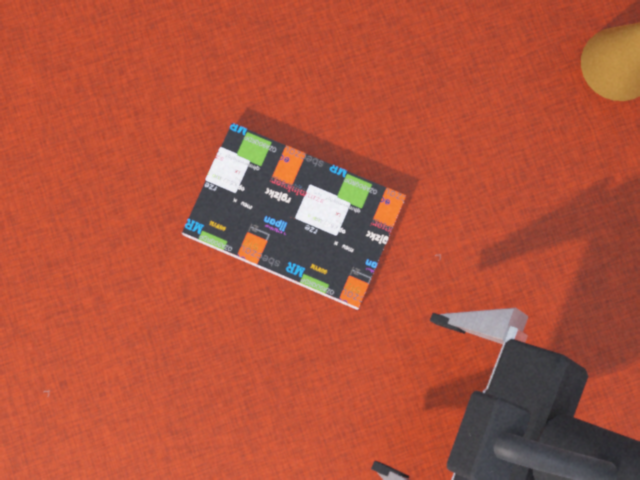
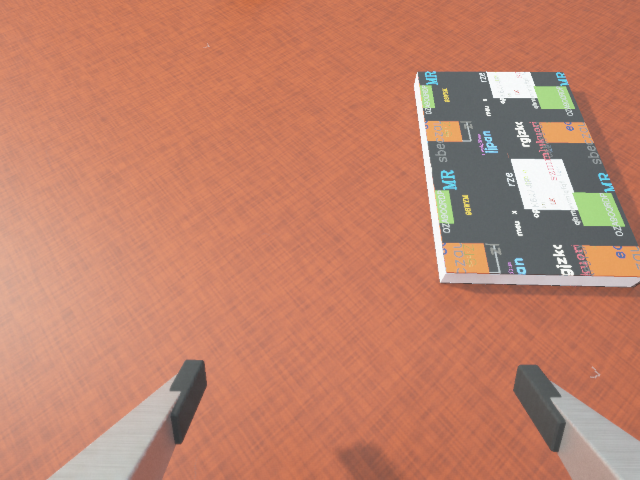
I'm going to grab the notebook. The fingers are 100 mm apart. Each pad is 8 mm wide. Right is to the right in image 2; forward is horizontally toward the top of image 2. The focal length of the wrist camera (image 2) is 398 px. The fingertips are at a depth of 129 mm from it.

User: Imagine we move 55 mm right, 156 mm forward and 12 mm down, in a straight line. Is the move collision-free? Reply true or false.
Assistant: true

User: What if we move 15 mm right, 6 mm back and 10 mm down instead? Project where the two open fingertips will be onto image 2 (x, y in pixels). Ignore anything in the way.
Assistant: (255, 396) and (551, 401)

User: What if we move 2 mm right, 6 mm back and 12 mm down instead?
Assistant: (219, 398) and (511, 403)

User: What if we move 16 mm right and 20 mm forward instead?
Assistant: (258, 313) and (544, 316)

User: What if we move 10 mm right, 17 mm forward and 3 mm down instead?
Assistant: (241, 325) and (526, 328)

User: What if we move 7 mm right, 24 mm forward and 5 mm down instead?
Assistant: (239, 308) and (513, 311)

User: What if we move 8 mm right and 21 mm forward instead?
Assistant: (238, 311) and (523, 314)

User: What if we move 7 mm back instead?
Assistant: (202, 396) and (520, 402)

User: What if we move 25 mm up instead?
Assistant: (182, 352) and (552, 357)
